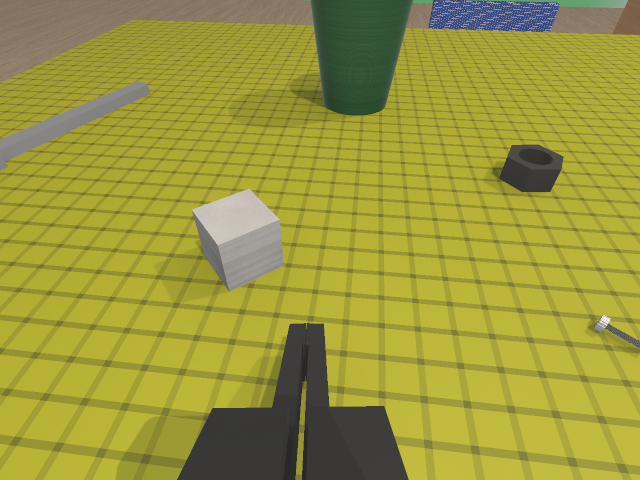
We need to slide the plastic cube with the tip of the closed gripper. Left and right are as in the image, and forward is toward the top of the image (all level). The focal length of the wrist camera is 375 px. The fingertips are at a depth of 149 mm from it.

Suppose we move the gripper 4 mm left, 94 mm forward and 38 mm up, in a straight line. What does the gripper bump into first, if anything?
Nothing

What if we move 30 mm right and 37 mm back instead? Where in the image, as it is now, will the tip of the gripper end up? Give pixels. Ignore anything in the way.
[398, 438]

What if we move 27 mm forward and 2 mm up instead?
[308, 285]

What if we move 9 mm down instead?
[307, 351]
